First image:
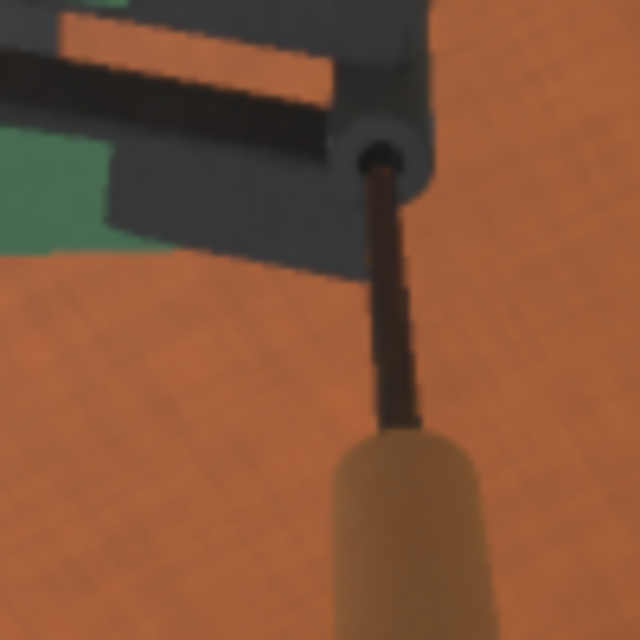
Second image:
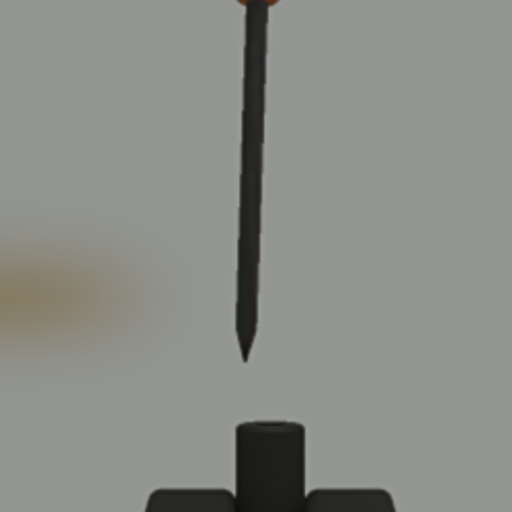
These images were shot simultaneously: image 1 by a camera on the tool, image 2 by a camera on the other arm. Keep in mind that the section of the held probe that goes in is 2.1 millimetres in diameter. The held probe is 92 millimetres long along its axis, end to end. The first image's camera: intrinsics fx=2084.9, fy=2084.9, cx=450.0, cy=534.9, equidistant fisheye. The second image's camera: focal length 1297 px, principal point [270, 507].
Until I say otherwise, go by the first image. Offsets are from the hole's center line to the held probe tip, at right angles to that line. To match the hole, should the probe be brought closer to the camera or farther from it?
Farther
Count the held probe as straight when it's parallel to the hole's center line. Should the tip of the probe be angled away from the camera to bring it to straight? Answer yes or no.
yes
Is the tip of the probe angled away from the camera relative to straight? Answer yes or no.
no
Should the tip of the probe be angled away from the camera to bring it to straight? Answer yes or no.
yes
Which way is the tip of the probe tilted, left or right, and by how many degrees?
Left, 2 degrees
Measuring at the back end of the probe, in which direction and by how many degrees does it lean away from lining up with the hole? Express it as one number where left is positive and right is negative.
-2°
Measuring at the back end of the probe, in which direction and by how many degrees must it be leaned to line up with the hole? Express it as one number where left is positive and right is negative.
+2°
